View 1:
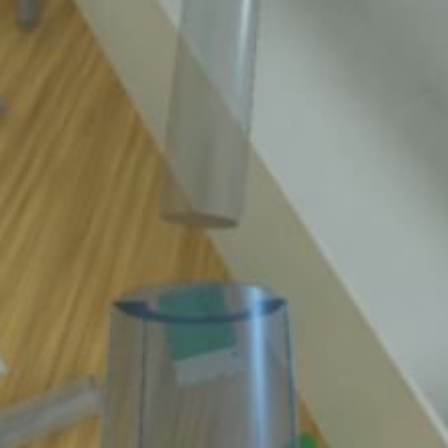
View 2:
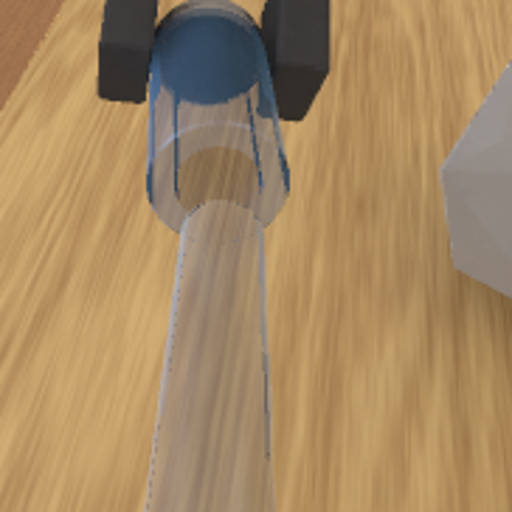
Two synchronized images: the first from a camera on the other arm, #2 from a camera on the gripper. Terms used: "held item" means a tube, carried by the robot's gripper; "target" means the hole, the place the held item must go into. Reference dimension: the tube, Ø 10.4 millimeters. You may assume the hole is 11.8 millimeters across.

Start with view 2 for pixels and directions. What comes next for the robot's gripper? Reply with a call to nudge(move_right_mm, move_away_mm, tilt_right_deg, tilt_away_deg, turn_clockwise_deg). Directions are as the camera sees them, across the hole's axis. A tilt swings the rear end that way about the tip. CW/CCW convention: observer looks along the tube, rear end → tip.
nudge(0.0, -0.3, 4, 11, 0)
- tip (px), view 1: [199, 221]
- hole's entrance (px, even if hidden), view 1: [199, 304]
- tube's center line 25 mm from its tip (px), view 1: [218, 31]
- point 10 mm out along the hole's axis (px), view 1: [199, 216]
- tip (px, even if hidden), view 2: [222, 235]
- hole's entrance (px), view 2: [218, 184]
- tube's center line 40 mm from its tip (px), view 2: [211, 481]
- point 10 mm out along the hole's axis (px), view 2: [222, 234]
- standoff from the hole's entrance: 9.6 mm
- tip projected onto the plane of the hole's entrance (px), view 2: [218, 187]
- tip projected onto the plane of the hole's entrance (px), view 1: [199, 305]
